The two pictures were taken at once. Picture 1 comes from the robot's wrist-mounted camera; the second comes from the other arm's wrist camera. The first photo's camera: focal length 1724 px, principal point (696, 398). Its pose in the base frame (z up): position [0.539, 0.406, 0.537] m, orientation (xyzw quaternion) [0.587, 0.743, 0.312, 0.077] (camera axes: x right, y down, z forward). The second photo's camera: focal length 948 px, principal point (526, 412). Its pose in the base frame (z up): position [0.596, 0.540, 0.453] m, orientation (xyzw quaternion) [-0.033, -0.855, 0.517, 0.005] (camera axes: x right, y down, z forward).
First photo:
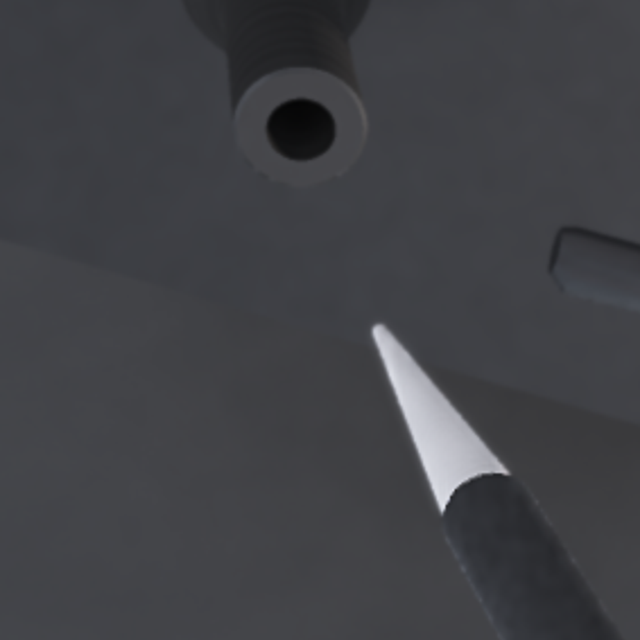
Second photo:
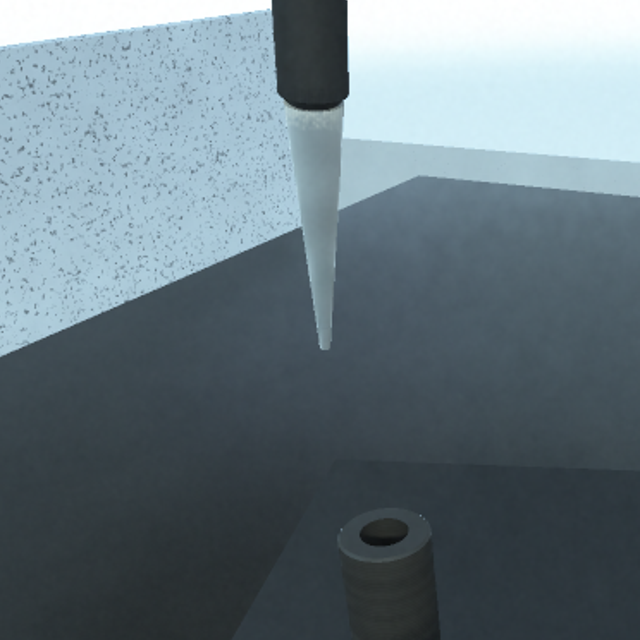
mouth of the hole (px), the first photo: (301, 130)
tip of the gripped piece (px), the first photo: (379, 330)
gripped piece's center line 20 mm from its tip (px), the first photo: (447, 445)
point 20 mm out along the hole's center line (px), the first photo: (316, 226)
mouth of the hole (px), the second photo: (384, 532)
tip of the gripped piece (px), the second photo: (325, 347)
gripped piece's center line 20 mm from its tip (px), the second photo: (317, 188)
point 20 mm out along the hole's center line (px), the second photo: (369, 404)
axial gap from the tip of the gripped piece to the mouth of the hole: 31 mm
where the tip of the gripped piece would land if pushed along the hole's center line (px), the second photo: (353, 556)
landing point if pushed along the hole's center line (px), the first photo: (347, 171)
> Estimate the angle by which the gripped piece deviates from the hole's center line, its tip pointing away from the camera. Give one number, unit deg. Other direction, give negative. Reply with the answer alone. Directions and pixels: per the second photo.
8.9
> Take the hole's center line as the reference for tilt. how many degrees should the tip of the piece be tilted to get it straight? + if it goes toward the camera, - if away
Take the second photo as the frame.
+8.9°
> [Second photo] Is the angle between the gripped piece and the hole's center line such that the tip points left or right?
left
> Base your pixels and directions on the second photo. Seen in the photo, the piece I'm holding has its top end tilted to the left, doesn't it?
No
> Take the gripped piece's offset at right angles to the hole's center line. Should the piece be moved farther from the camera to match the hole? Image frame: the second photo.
Yes
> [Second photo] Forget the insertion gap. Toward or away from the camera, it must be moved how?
Away from the camera
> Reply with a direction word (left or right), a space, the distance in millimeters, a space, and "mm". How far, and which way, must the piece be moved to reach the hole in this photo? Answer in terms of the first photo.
left 4 mm
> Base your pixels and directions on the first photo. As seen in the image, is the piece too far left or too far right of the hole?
Too far right
